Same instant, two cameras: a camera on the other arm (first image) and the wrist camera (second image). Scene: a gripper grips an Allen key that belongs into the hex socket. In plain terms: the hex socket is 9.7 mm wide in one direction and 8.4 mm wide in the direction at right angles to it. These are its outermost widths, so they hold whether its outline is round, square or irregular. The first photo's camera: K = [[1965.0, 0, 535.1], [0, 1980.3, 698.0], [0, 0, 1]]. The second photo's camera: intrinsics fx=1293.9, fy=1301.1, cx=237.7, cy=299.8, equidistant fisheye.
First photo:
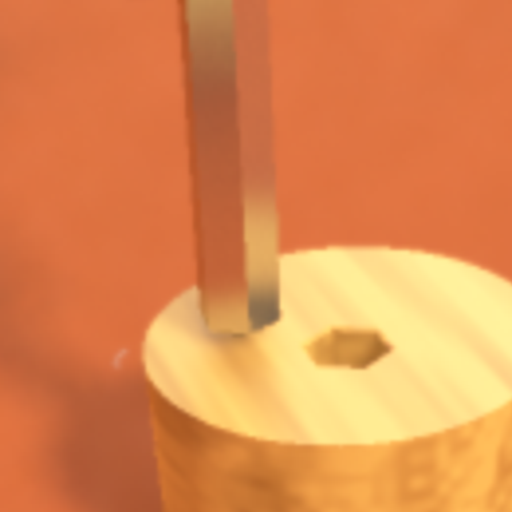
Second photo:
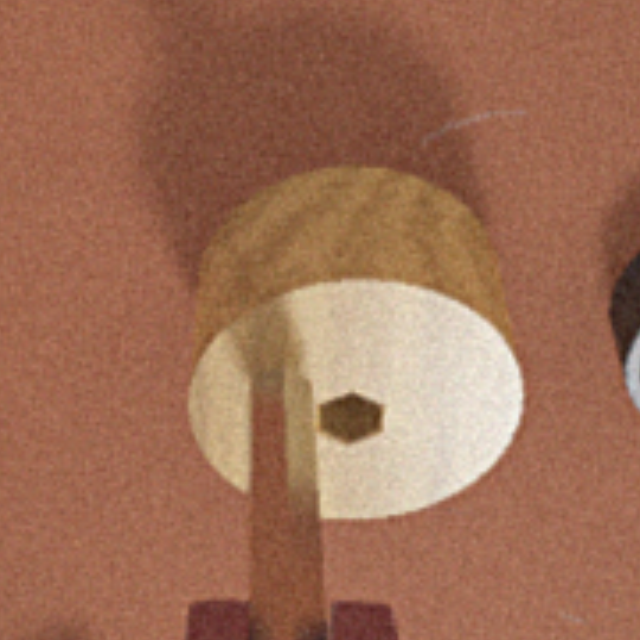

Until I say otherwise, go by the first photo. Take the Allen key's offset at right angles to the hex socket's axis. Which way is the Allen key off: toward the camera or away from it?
Away from the camera, 4.1 mm.
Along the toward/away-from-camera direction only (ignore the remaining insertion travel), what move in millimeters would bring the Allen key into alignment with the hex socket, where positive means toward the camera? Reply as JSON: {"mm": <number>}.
{"mm": 4.1}
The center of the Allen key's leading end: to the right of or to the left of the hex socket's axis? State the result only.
Left
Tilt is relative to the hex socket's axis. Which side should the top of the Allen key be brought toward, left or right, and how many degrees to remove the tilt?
Left, 2°
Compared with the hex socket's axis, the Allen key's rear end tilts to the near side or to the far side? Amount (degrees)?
Near side, 1°
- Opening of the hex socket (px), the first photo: (347, 346)
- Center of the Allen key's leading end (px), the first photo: (240, 319)
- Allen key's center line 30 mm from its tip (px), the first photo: (225, 45)
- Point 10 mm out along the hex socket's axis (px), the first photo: (342, 261)
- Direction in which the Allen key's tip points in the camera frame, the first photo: [-0.05, 0.77, 0.63]
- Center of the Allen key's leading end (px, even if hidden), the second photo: (279, 388)
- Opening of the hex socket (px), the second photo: (350, 419)
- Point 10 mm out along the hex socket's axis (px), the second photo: (352, 475)
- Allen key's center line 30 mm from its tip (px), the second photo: (285, 580)
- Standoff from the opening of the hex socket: 1.9 mm
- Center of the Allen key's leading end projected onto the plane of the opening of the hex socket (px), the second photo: (279, 378)
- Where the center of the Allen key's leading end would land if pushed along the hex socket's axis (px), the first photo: (241, 334)
